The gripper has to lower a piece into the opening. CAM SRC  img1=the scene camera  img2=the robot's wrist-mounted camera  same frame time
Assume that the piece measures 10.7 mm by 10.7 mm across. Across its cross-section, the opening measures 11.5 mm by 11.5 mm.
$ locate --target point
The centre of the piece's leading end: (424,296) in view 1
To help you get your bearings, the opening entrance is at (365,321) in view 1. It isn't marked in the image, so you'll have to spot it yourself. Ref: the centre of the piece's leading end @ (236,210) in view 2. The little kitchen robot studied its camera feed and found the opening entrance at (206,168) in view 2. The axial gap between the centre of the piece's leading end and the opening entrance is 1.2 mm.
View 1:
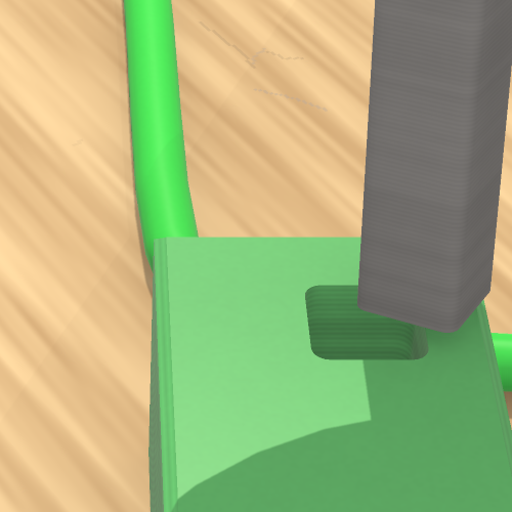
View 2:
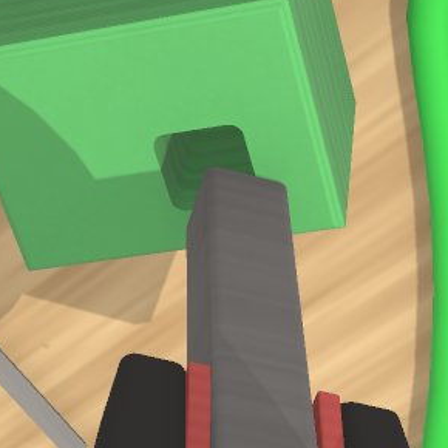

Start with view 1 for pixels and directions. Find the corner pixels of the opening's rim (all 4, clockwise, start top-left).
(303,285), (417,285), (430,359), (312,359)
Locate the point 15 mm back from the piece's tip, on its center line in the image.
(434,163)
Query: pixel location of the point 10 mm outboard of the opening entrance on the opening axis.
(374,242)
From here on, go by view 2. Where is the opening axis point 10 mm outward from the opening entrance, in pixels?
(196,214)
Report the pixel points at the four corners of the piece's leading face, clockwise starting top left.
(206,164), (289,184), (264,253), (183,235)
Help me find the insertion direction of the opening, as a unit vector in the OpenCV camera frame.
[0.11, -0.55, 0.83]
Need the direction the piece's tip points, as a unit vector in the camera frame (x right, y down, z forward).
[-0.03, -0.51, 0.86]
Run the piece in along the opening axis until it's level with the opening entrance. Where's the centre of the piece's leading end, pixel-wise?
(237,204)
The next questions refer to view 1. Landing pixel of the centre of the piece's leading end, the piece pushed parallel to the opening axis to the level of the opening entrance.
(422,305)
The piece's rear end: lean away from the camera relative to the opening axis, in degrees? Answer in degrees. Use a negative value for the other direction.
+8
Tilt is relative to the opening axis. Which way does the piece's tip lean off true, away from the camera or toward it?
Toward
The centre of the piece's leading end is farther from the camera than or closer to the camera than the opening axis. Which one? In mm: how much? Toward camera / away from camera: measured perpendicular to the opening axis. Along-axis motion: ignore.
3.5 mm farther
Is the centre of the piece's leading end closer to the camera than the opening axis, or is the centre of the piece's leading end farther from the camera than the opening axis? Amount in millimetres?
3.5 mm farther
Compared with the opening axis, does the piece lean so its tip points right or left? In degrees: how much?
2 deg right
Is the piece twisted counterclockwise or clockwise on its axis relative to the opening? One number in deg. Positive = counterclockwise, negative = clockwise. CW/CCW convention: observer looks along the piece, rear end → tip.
-30
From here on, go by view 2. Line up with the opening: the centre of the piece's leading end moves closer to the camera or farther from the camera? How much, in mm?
4.4 mm closer
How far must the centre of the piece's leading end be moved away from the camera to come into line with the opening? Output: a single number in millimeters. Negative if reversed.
-4.4
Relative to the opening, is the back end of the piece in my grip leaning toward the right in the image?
Yes
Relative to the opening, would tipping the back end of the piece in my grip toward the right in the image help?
No
